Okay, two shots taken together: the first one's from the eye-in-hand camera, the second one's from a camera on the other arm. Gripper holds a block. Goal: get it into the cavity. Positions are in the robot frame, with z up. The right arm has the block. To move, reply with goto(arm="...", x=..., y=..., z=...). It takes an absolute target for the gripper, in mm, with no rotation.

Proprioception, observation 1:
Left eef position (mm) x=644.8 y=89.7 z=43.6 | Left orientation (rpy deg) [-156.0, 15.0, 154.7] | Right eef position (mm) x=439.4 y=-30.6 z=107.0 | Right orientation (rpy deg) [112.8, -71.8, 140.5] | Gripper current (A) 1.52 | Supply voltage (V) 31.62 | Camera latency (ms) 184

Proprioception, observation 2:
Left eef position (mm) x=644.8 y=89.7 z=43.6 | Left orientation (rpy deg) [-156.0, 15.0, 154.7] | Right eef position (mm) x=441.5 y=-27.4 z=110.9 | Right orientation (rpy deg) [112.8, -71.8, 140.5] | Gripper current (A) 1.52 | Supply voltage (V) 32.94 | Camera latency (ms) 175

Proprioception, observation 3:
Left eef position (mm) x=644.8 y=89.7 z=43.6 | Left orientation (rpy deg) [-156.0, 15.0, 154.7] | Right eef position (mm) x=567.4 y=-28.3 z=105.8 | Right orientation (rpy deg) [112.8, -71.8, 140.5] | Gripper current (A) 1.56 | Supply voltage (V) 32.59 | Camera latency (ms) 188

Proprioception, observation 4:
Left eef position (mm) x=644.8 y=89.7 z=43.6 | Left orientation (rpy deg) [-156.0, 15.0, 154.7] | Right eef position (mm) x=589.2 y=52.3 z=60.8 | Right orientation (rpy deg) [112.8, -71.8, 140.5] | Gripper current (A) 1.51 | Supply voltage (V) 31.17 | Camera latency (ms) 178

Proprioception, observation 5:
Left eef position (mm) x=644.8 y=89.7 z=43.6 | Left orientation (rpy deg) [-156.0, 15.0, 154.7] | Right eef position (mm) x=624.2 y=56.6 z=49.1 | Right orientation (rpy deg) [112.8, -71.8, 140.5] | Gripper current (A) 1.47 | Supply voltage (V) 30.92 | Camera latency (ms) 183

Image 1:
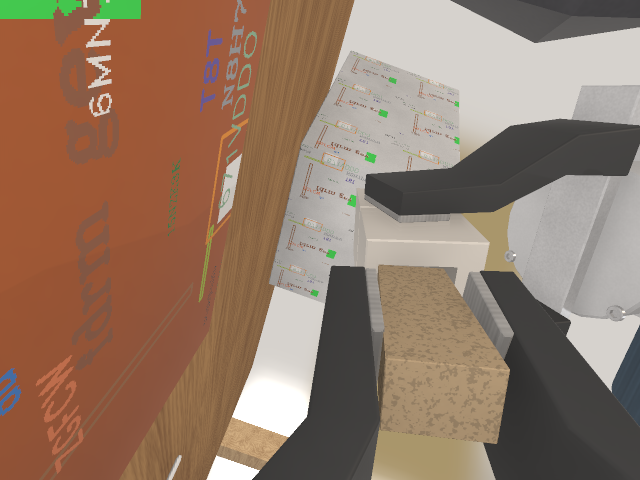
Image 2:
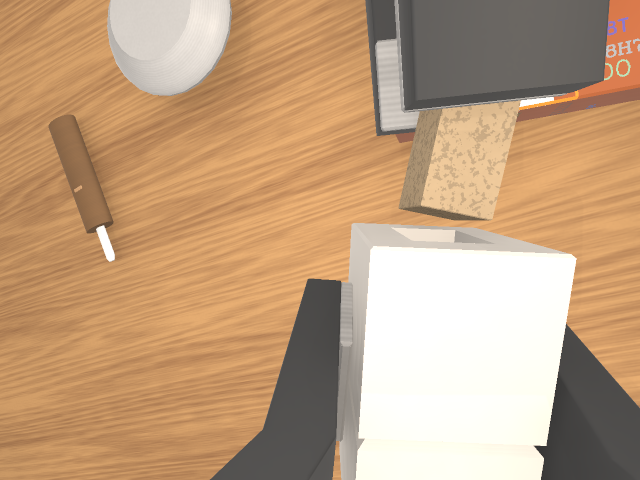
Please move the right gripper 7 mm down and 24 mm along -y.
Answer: goto(arm="right", x=624.2, y=32.6, z=42.1)
